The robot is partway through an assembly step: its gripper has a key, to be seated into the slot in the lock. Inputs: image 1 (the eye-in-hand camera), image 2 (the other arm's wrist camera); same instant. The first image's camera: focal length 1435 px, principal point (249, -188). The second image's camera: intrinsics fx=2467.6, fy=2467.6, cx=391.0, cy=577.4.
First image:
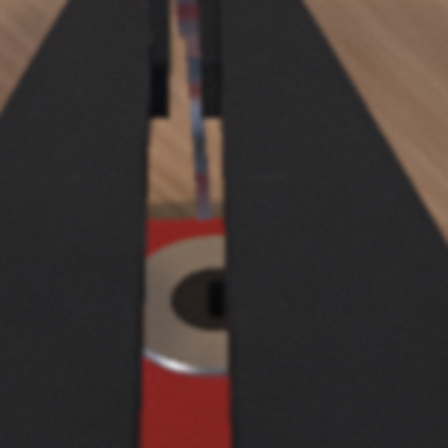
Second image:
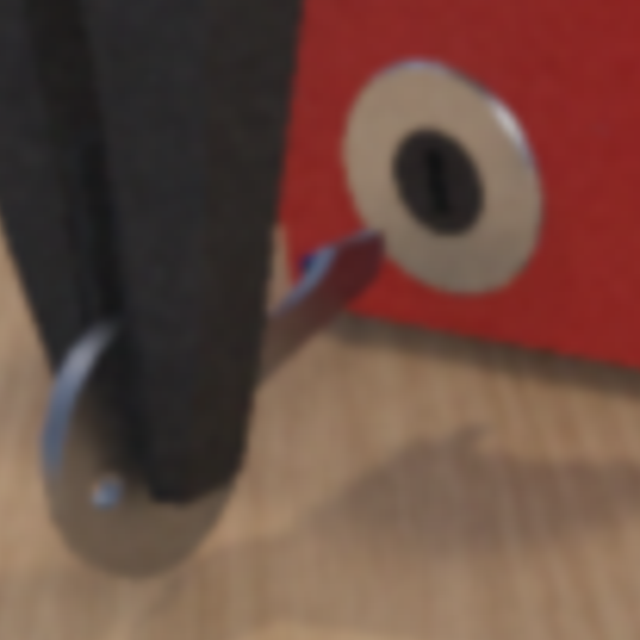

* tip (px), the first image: (205, 215)
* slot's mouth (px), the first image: (216, 298)
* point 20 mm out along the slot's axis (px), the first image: (214, 181)
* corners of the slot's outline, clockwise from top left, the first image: (207, 280), (224, 279), (226, 317), (208, 318)
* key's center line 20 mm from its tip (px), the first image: (195, 83)
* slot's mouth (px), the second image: (437, 182)
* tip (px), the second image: (378, 237)
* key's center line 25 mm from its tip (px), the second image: (245, 355)
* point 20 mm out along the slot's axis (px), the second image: (328, 246)
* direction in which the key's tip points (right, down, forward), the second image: [0.55, -0.58, 0.60]
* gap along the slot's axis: 13 mm
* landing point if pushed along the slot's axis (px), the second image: (448, 196)
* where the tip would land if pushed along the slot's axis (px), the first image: (206, 291)

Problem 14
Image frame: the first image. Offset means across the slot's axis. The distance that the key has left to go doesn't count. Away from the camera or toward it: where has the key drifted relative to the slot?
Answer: Away from it

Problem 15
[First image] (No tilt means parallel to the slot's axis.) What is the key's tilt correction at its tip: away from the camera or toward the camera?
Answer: The tip needs 8.0° away from the camera.

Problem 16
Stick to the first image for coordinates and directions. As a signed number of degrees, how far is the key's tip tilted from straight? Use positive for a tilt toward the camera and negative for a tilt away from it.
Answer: +8.0°

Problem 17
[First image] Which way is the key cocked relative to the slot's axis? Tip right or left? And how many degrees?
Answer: 2.5° right

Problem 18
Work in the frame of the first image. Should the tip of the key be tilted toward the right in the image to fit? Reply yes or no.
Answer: no

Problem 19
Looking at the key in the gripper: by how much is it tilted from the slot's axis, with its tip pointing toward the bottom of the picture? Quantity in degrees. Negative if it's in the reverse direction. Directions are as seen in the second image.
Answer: -8.2

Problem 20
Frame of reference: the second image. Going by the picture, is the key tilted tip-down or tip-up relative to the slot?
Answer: tip-up
